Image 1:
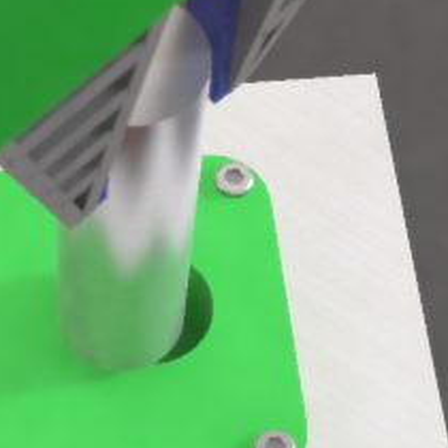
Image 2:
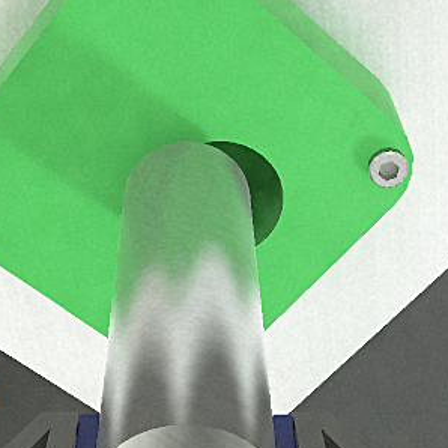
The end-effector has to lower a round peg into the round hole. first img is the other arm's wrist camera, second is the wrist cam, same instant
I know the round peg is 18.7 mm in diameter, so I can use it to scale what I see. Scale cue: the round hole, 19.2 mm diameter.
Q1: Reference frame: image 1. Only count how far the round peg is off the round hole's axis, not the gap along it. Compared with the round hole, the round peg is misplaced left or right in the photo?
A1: Left
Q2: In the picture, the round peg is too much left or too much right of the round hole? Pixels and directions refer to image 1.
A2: Too much left
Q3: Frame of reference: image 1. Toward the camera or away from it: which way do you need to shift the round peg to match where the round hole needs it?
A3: Away
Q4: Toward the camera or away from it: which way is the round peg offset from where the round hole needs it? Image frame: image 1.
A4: Toward
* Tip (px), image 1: (120, 313)
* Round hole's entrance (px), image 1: (149, 306)
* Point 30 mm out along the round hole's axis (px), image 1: (157, 206)
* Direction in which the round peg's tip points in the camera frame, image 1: [-0.03, 0.46, 0.89]
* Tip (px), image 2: (186, 200)
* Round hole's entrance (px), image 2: (220, 200)
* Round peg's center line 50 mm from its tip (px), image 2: (186, 400)
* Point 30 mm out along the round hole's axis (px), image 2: (225, 304)
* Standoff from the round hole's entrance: 2.6 mm
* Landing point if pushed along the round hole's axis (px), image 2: (186, 192)
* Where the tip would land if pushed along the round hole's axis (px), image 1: (120, 321)
